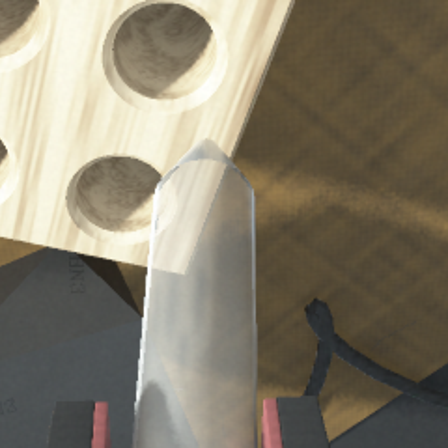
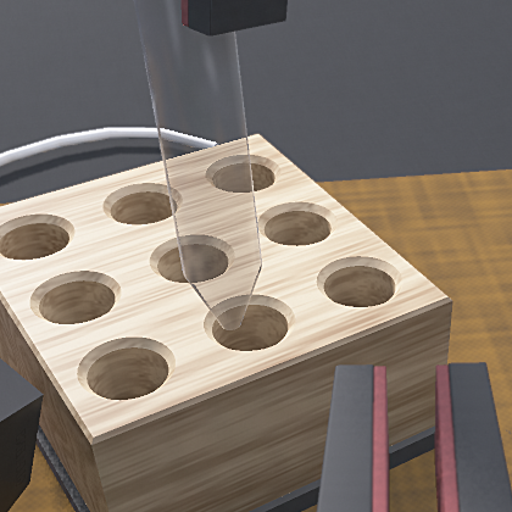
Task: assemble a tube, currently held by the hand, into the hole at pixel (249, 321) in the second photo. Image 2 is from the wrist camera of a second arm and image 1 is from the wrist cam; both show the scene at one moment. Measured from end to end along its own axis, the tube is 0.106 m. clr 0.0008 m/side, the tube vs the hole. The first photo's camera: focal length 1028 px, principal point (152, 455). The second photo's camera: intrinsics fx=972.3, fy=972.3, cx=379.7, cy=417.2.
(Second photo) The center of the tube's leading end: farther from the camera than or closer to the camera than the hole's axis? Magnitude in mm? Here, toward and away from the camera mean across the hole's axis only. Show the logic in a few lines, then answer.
The second photo: tip at (231, 324), hole at (249, 321)
The first photo: tip at (206, 148), hole at (165, 58)
Let g be the gap along the axis, d the offset away from the second photo's camera, and s the offset to the right in the second photo
s ≈ -4.8 mm
In the second photo it looks -0.4 mm out along the axis: 0.79 g + 0.61 d + 0.01 s = -0.4
In the first photo it looks 16.8 mm out along the axis: 0.51 g - 0.57 d - 0.65 s = 16.8
Solving: g = 10.7 mm, d = -14.4 mm
Answer: Closer, 14.4 mm
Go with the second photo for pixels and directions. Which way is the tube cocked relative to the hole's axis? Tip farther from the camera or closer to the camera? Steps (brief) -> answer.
If it were straight, the tube would be seen about 52° from end-on
It's seen about 55° from end-on
Its back end leans 55 - 52 = 3° farther from the camera, so its tip points closer to the camera
Answer: Closer
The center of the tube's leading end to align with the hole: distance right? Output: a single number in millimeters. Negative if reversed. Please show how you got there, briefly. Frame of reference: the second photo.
Tip at (231, 324), hole at (249, 321)
Gap along the axis ≈ 10.8 mm
Pushed straight in, it lands at (234, 357)
Its miss has a component of 18.3 px left
Scale that way ≈ 3.83 px/mm
Offset = 18.3 / 3.83 = 4.8 mm
Answer: 4.8
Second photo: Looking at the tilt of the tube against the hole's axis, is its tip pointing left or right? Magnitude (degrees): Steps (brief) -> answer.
Tip at (231, 324)
50 mm back along its center line: (203, 136)
If it were straight, that would be at (211, 140)
The difference has a component of 7.8 px left
At about 4.7 px/mm, that's 7.8 / 4.7 = 1.7 mm
Its back end leans asin(1.7 / 50) = 2° that way, so its tip points right
Answer: Right, 2 degrees
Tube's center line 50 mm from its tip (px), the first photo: (199, 325)
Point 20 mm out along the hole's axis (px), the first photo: (166, 118)
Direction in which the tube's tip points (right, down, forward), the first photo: [0.06, -0.78, 0.63]
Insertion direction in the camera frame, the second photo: [-0.02, 0.72, 0.69]
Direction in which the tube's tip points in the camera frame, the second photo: [0.02, 0.75, 0.66]
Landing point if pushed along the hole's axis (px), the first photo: (204, 117)
